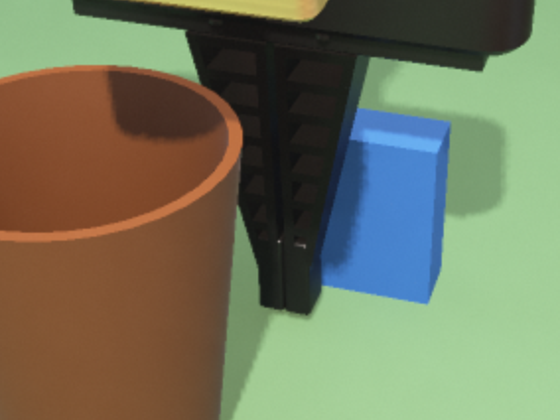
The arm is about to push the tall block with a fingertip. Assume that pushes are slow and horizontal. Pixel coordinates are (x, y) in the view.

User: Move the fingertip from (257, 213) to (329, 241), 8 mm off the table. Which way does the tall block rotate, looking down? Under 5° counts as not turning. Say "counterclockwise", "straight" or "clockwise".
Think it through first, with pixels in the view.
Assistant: In the view, it goes mostly right.
The center of mass is at (372, 204). Projected to the push's height, it's at (371, 258).
The push's line passes through the center of mass.
Pushing right, through the center of mass, slides it with almost no turn.
Answer: straight
